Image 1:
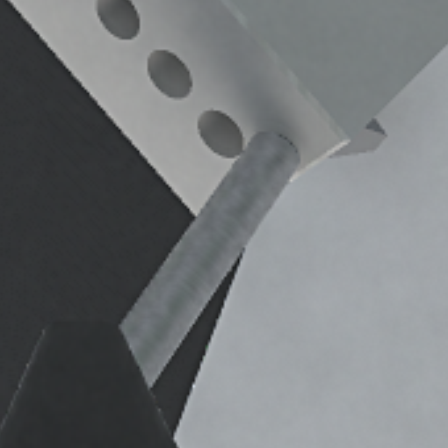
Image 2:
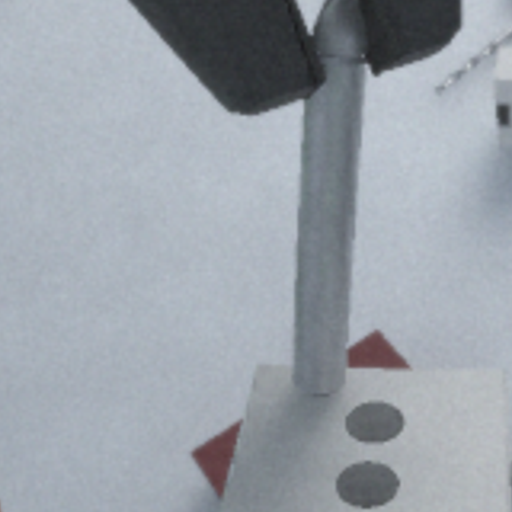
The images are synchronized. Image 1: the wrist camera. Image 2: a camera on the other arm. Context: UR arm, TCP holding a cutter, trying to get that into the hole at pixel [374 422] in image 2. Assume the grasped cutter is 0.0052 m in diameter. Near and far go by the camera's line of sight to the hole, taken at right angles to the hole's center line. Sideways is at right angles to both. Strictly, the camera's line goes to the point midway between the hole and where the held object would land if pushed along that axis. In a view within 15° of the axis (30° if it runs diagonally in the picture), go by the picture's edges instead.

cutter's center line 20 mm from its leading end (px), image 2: [328, 194]
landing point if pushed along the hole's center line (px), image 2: [319, 387]
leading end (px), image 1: [278, 147]
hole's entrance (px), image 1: [220, 134]
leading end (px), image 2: [318, 383]
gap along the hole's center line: 0.6 mm
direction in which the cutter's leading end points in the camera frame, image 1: [0.54, -0.72, 0.43]
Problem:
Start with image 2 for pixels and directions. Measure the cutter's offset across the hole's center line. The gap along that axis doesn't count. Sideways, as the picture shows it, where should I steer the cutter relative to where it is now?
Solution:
Further right
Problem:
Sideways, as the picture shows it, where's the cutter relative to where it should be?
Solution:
Too far left
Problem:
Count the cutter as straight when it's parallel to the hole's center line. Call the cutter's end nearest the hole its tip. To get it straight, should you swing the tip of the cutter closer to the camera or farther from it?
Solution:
farther
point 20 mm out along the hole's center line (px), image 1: [92, 248]
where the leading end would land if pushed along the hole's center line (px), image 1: [281, 144]
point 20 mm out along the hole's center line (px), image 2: [360, 250]
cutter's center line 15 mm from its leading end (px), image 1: [198, 264]
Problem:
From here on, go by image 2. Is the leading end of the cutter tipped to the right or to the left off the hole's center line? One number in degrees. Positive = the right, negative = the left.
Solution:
-8
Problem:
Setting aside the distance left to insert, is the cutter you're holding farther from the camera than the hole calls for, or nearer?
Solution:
Farther
